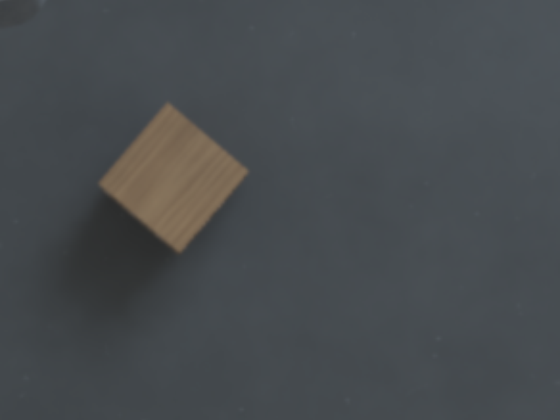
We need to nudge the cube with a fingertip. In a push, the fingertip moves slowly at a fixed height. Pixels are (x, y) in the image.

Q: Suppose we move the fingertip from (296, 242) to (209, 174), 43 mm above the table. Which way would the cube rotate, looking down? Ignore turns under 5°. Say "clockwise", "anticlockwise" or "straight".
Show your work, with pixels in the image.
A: In the image, it goes mostly left.
The center of mass is at (173, 181).
The push's line passes above the center of mass.
Pushing left, above the center of mass, turns it counterclockwise.
Answer: anticlockwise
